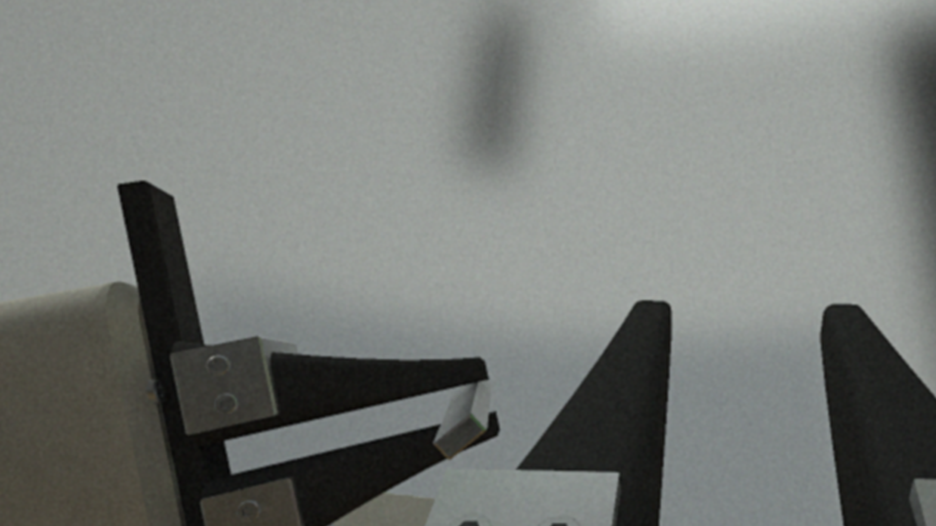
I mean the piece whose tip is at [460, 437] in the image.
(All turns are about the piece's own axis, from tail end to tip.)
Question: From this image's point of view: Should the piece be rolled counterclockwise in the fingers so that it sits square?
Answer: No

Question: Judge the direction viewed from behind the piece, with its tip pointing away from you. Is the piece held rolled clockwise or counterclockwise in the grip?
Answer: Clockwise
